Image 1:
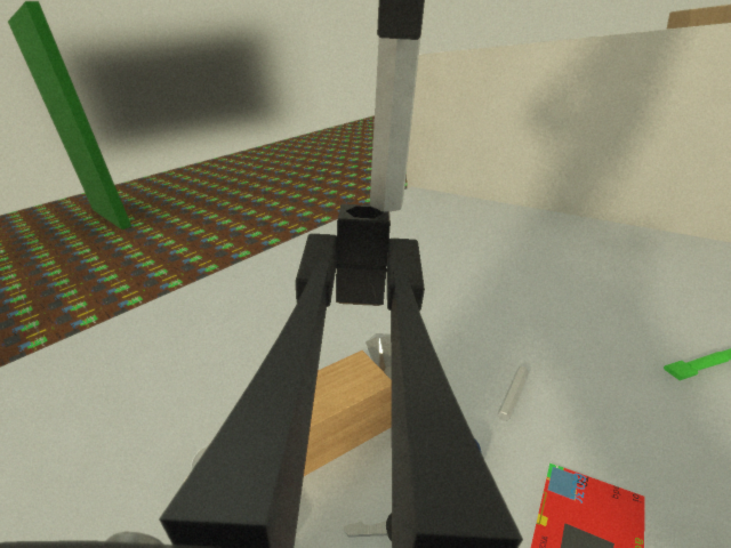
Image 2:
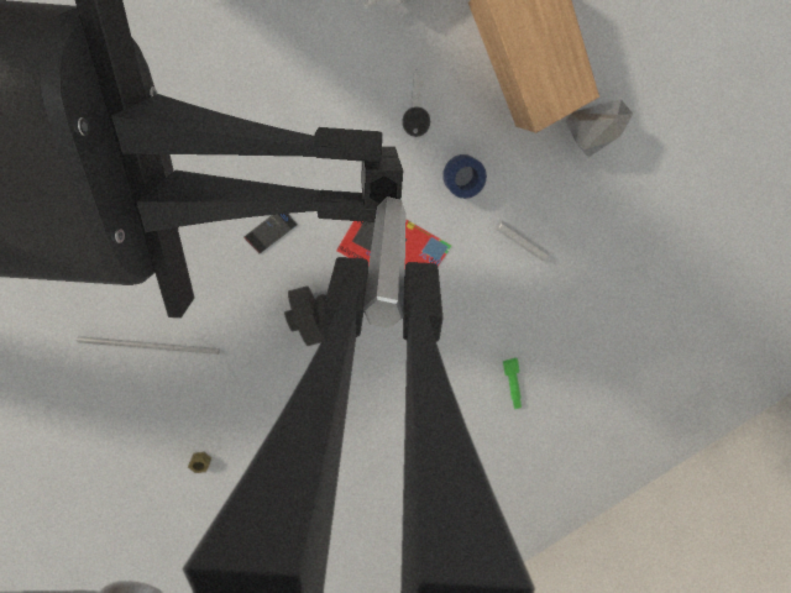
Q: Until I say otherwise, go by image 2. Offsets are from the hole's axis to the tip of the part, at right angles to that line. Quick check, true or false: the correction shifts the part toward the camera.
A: True
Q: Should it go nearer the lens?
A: Yes
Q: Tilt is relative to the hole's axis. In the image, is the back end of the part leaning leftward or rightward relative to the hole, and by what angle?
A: Leftward, 7.3°
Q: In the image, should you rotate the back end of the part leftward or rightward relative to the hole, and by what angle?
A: Rightward, 7.3°
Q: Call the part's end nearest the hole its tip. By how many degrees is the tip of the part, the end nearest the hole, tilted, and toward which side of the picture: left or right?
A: 7.3° to the right
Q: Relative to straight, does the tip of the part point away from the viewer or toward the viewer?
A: away
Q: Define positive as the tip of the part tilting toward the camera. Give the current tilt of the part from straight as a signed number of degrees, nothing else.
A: -2.2
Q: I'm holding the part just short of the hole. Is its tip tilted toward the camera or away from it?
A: Away from the camera.
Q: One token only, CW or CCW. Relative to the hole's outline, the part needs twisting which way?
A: CW
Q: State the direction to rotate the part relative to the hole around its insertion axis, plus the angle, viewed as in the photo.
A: clockwise, 20.5°
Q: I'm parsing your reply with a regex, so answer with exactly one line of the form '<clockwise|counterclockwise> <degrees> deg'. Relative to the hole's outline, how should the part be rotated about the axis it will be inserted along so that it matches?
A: clockwise 20.5 deg
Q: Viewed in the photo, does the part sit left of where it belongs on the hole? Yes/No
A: No
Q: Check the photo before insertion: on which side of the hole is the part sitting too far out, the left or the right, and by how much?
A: The right, 1.3 mm
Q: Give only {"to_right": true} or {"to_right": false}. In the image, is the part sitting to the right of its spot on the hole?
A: {"to_right": true}
